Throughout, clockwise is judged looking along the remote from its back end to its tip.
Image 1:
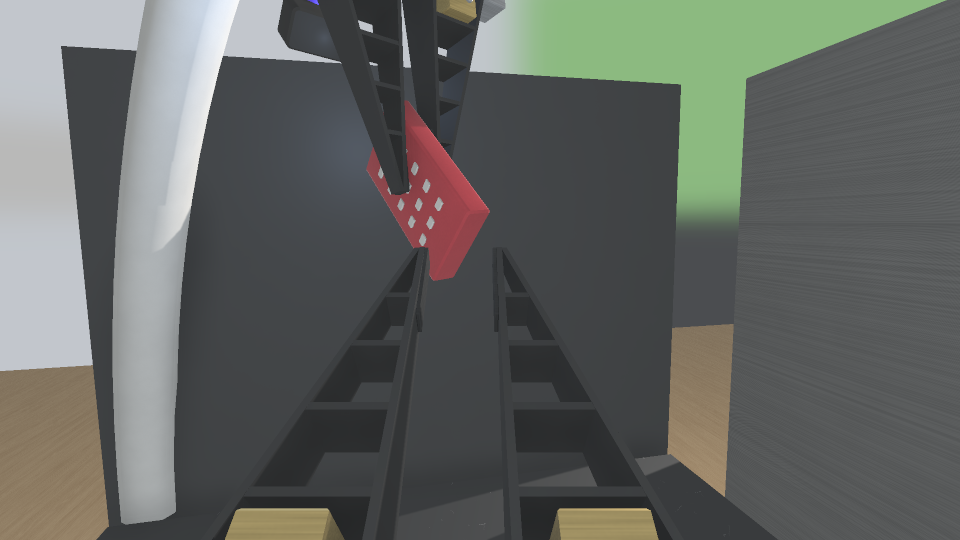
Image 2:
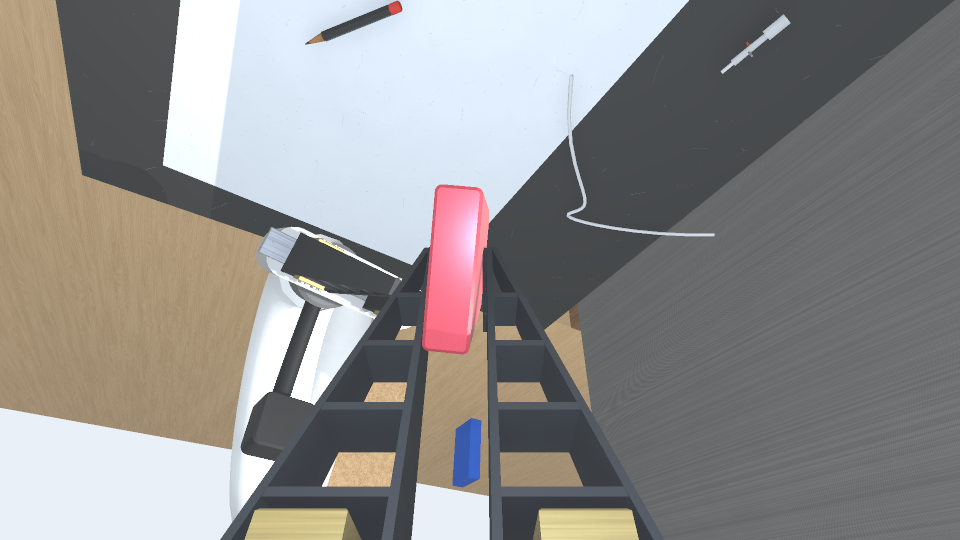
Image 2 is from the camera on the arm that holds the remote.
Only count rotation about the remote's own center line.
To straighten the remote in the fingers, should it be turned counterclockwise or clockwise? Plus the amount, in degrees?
Counterclockwise, 5°
